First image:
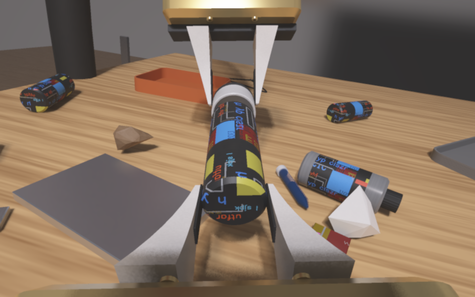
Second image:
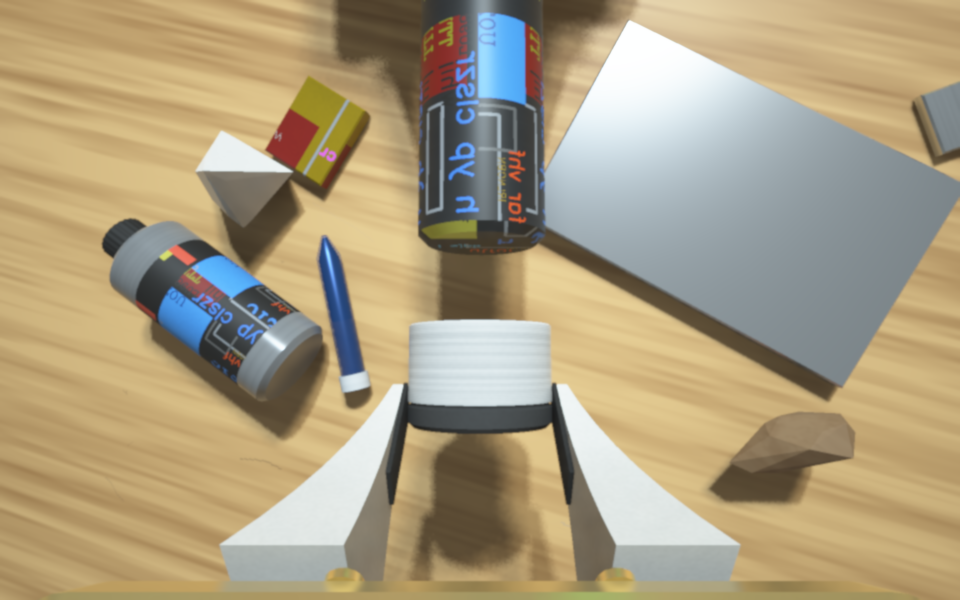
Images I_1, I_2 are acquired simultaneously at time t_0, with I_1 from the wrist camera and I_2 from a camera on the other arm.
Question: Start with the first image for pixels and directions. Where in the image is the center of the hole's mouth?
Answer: (233, 114)
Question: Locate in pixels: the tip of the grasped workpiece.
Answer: (233, 120)
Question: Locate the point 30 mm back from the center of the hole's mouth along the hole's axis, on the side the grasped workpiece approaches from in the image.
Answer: (234, 134)
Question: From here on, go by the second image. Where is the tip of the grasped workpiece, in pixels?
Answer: (481, 244)
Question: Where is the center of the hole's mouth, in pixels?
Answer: (480, 325)
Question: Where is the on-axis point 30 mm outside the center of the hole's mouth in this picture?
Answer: (480, 205)
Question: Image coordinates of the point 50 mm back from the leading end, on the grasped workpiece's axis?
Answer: (481, 47)
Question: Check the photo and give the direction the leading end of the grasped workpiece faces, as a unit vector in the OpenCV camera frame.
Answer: [0.00, 0.99, -0.11]
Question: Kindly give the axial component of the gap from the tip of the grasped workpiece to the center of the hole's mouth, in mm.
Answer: 19.0 mm
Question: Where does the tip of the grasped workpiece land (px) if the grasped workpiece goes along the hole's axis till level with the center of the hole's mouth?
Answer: (481, 323)
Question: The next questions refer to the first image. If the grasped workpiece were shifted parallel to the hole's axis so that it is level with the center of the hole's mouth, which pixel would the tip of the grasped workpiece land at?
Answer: (233, 108)
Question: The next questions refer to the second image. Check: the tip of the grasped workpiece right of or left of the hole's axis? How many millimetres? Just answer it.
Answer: right, 0.4 mm
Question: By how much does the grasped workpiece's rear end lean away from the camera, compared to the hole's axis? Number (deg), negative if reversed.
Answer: 0
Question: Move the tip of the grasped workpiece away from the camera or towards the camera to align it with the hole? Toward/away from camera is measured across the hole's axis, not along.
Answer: away
